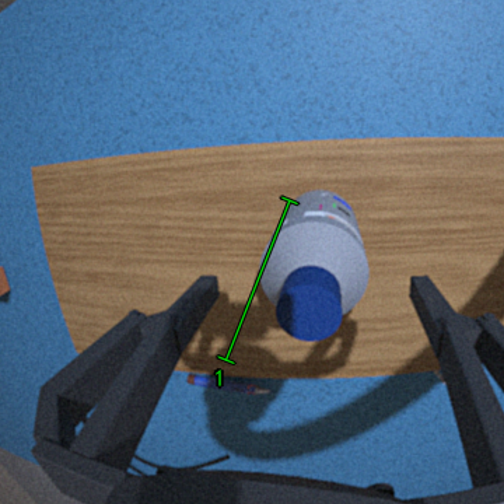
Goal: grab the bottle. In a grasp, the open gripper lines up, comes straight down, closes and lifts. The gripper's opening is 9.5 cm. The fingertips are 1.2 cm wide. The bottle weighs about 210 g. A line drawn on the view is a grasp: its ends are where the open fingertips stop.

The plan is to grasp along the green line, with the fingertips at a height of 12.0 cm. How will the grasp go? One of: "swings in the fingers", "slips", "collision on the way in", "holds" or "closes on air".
closes on air
